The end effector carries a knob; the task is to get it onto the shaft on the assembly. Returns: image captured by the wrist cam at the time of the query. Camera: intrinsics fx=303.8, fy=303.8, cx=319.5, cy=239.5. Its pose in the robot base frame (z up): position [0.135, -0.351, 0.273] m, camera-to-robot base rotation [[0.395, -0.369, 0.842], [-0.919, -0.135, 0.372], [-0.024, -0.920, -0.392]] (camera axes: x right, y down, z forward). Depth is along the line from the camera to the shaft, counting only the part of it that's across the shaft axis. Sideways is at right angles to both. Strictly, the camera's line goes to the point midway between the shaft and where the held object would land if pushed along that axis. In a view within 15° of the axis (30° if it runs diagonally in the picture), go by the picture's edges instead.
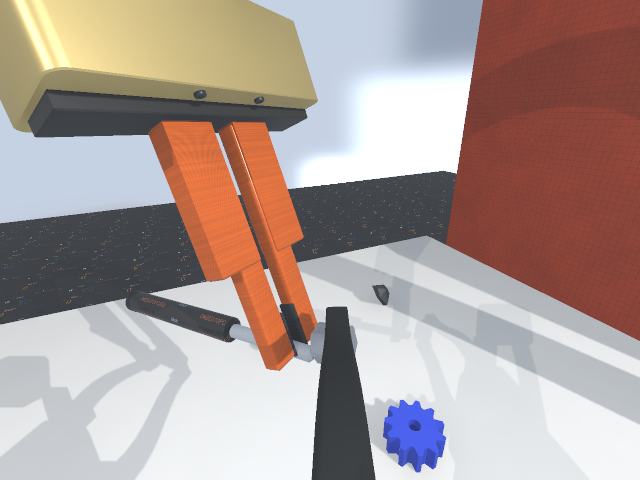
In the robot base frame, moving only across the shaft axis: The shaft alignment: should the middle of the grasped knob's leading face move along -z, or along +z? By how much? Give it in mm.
-z, 6.9 mm
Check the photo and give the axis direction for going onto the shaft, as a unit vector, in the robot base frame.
[0.11, 0.99, -0.11]
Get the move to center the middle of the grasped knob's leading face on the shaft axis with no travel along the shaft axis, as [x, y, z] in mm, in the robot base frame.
[-2.9, -0.5, -6.9]
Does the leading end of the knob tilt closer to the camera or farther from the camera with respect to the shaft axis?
farther
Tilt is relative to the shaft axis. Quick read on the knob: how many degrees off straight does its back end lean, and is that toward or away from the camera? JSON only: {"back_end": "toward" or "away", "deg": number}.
{"back_end": "toward", "deg": 6}
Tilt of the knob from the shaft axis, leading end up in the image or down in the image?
down
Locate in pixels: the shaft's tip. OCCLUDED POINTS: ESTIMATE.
x=314, y=355
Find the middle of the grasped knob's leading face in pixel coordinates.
x=320, y=342
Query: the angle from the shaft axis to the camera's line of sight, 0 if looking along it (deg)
63 degrees
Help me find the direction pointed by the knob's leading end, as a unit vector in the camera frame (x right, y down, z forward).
[-0.84, 0.09, 0.54]
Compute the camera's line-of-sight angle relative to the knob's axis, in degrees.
58 degrees
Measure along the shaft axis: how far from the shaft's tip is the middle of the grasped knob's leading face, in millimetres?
3.1 mm
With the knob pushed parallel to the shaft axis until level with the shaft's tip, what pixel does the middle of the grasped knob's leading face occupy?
x=315, y=340
